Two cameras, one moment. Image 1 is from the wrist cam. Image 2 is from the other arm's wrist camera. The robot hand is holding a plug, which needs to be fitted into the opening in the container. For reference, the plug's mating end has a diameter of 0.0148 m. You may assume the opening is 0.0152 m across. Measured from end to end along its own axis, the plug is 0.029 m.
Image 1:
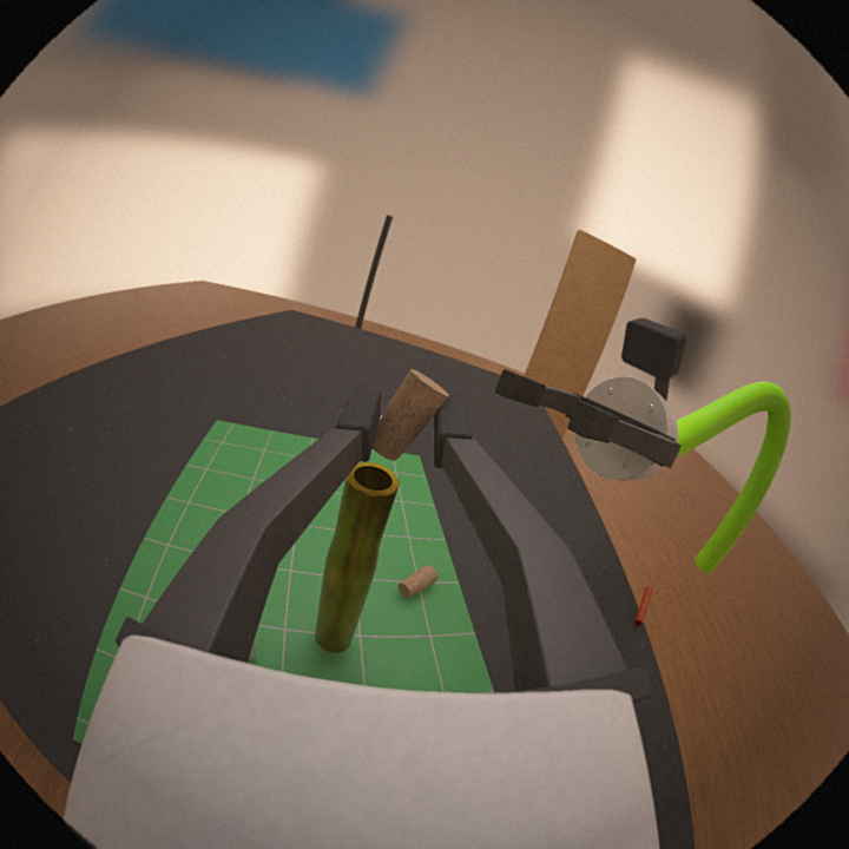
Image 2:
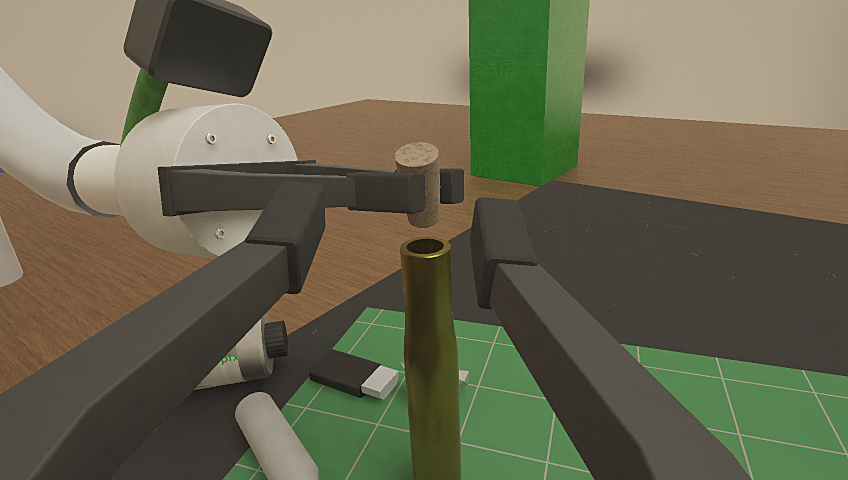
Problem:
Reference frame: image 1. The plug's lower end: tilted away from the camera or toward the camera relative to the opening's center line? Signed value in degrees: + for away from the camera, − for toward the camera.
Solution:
-8

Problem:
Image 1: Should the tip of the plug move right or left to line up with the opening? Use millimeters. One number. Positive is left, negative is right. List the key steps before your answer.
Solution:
Lower end at (383, 449), opening at (373, 477)
Gap along the axis ≈ 12.8 mm
Pushed straight in, it lands at (375, 477)
Its miss has a component of 2.3 px right
Scale that way ≈ 2.63 px/mm
Offset = 2.3 / 2.63 = 0.9 mm
Answer: 0.9

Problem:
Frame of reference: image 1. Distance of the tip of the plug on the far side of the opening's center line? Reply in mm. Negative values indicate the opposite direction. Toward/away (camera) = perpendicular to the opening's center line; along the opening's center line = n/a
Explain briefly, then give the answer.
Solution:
Image 1: lower end at (383, 449), opening at (373, 477)
Image 2: lower end at (423, 217), opening at (425, 246)
Let g be the gap along the axis, d the offset away from image 1's camera, and s the offset to the right in image 1
s ≈ 0.9 mm
In image 1 it looks 10.8 mm out along the axis: 0.81 g + 0.59 d = 10.8
In image 2 it looks 11.3 mm out along the axis: 0.91 g - 0.22 d - 0.34 s = 11.3
Solving: g = 12.9 mm, d = 0.6 mm
Answer: 0.6
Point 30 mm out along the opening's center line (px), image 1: (392, 407)
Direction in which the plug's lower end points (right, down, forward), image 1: [-0.56, 0.79, 0.24]
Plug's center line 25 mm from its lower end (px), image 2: (417, 164)
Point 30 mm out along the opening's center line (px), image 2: (421, 174)
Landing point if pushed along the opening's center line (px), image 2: (425, 247)
